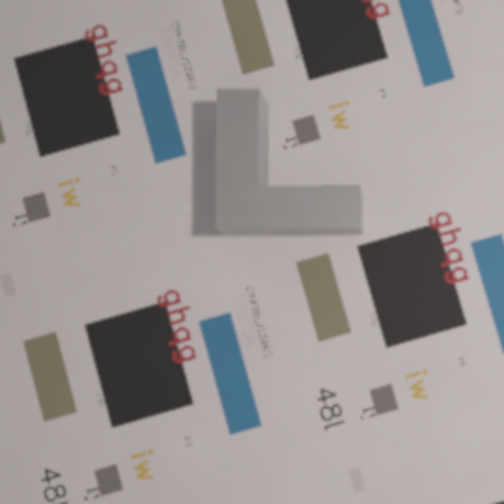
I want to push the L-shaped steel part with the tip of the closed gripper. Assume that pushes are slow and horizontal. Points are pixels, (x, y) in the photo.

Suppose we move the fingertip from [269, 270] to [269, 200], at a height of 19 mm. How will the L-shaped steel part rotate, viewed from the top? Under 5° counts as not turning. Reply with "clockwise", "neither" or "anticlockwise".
neither
